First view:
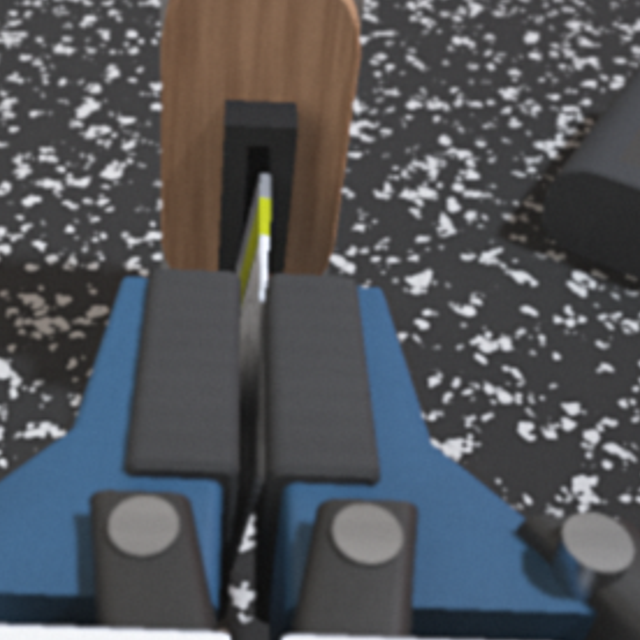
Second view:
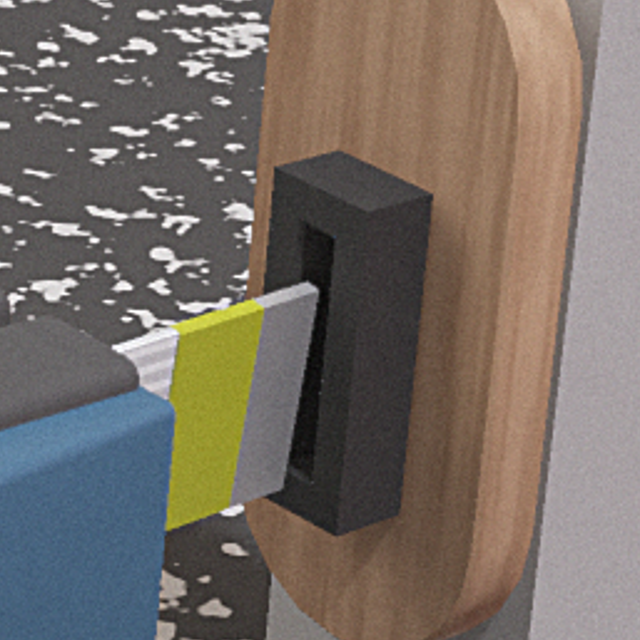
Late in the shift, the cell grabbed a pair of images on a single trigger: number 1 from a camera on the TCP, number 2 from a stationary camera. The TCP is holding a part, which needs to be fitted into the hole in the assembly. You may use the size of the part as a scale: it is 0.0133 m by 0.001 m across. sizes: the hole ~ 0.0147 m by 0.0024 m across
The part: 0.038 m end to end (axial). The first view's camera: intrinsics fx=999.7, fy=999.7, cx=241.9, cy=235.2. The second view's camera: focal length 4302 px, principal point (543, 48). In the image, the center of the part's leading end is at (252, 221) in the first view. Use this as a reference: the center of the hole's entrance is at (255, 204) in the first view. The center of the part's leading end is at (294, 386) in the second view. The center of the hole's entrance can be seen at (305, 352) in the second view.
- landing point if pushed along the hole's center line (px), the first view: (252, 219)
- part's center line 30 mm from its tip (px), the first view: (246, 443)
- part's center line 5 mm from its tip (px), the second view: (227, 409)
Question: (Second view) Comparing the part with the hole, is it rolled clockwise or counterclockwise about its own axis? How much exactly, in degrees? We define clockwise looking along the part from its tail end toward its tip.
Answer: clockwise, 8°
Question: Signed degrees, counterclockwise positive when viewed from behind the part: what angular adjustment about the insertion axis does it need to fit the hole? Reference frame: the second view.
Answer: +8
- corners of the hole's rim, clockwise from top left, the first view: (248, 147), (271, 148), (262, 257), (241, 256)
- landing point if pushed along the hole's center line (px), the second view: (299, 385)
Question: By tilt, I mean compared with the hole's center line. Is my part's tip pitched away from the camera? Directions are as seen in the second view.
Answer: No.
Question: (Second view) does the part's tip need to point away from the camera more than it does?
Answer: yes
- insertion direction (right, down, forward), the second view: [0.69, -0.18, 0.70]
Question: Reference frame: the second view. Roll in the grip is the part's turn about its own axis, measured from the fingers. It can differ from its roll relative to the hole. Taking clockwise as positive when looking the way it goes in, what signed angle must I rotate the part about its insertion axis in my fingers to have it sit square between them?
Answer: -8°
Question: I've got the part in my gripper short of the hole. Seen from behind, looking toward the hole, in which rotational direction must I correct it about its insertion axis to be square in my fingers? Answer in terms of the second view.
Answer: Counter-clockwise
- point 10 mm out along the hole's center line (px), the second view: (170, 394)
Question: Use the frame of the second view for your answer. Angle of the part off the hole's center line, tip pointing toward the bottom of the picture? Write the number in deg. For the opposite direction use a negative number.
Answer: -1
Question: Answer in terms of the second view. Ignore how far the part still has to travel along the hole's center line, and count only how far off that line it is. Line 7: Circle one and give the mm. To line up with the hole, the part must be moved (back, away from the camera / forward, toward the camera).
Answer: Forward, toward the camera, 1 mm
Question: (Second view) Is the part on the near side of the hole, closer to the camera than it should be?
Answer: No
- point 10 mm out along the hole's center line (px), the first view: (255, 264)
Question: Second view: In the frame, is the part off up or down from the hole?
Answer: down
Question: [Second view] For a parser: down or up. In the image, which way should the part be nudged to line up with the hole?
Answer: up
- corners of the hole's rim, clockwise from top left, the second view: (301, 225), (331, 239), (308, 478), (279, 462)
